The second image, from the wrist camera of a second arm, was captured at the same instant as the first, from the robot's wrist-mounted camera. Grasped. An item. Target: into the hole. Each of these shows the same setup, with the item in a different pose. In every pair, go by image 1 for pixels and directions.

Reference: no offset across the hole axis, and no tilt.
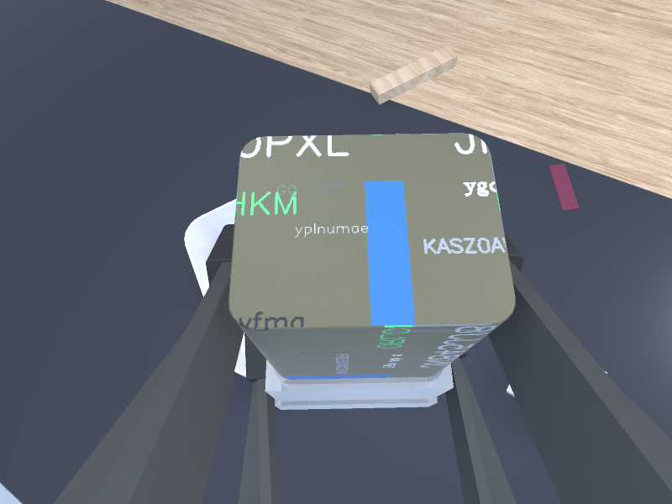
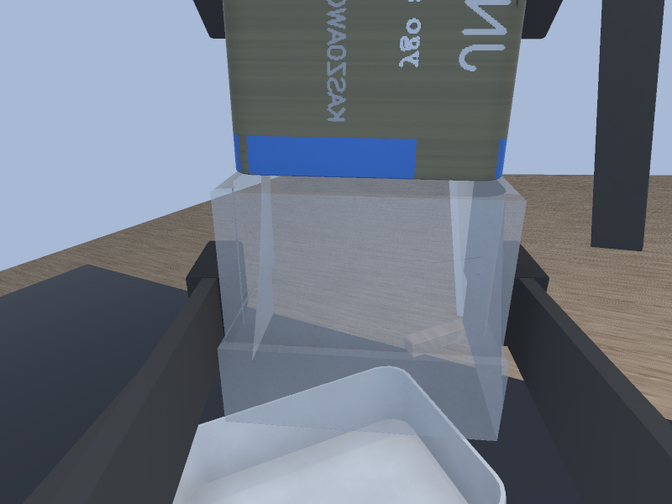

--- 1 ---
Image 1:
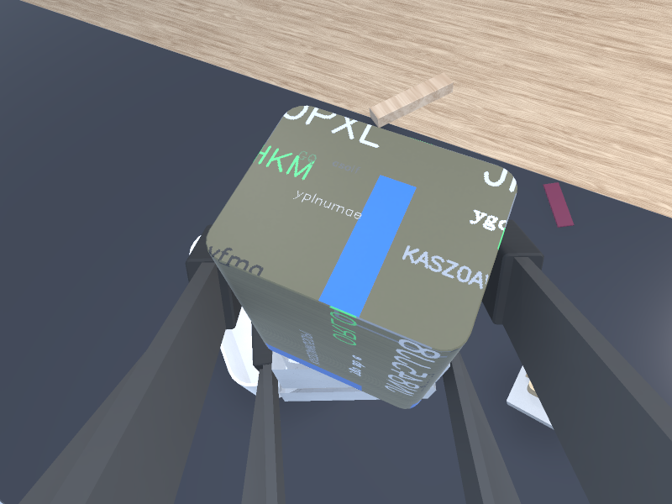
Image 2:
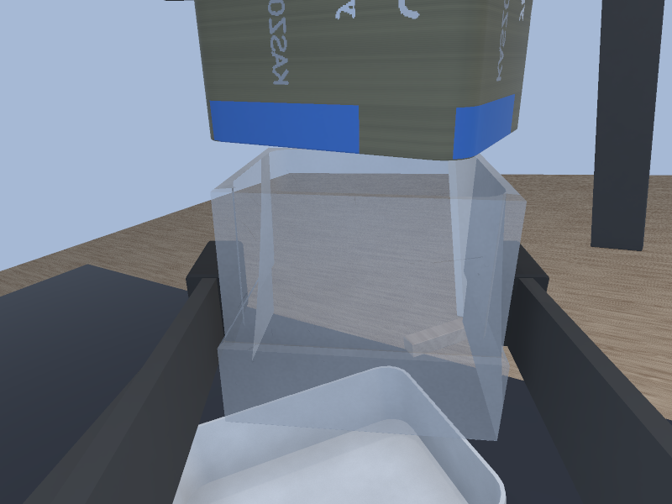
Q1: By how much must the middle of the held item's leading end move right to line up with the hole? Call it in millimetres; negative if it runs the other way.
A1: -1.3
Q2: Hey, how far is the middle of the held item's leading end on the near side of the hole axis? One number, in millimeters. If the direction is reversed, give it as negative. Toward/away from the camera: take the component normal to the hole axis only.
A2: 10.2
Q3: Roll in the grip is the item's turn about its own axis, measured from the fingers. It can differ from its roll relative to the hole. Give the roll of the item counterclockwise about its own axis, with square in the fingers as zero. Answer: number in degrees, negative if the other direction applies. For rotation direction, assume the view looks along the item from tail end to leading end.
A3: -25
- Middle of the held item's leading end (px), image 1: x=360, y=318
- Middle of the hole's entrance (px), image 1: x=358, y=299
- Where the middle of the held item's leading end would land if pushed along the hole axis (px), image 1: x=359, y=327

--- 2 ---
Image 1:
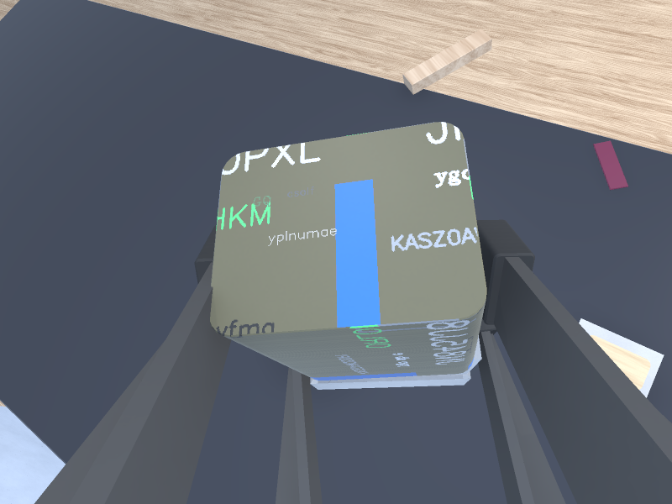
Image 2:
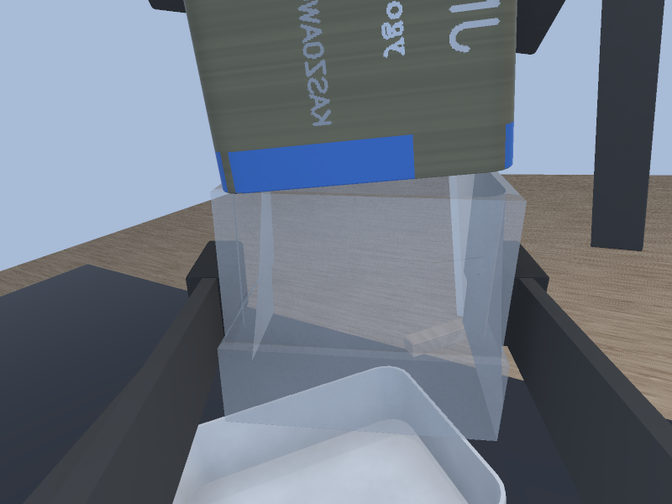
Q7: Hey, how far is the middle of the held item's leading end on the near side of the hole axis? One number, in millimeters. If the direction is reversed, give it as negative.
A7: 8.3
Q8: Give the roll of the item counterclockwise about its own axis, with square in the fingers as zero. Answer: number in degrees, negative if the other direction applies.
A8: 0
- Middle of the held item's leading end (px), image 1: x=383, y=311
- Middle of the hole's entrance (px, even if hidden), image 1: x=383, y=290
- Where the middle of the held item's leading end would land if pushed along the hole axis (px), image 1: x=383, y=314
